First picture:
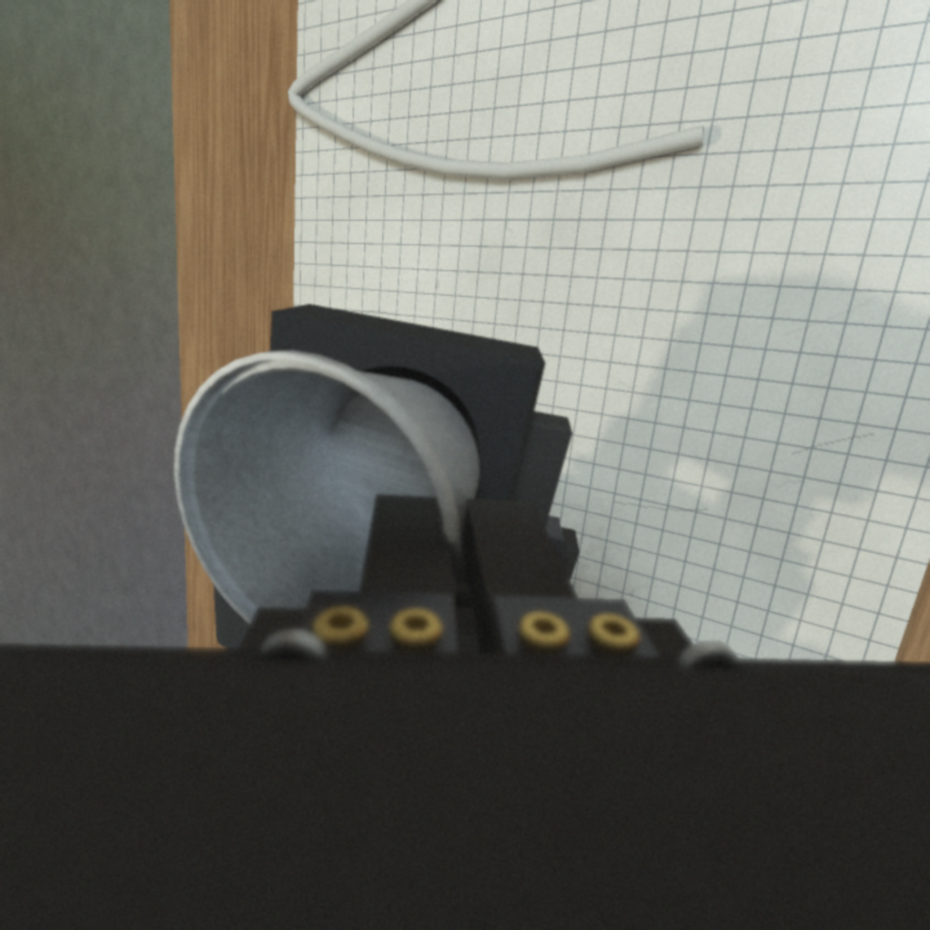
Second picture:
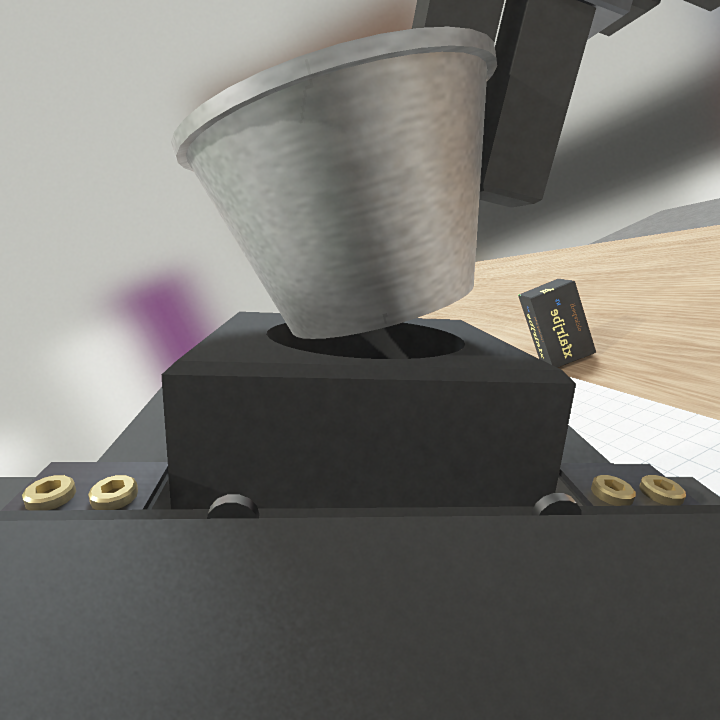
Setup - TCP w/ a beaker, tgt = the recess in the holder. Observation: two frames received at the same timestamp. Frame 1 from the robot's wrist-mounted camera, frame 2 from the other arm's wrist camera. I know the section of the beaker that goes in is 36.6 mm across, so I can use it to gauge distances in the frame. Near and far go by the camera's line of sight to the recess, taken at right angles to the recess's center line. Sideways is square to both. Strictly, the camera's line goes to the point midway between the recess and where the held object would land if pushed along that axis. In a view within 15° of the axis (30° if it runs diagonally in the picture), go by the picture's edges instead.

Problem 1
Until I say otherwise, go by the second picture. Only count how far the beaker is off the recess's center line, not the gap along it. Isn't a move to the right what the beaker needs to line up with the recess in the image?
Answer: No
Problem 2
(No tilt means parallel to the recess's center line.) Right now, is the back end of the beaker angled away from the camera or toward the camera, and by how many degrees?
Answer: Toward the camera, 4 degrees
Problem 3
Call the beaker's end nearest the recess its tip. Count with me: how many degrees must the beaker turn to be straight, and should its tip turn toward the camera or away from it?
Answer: 4 degrees, toward the camera.
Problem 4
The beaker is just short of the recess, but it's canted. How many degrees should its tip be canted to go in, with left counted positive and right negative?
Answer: +18°
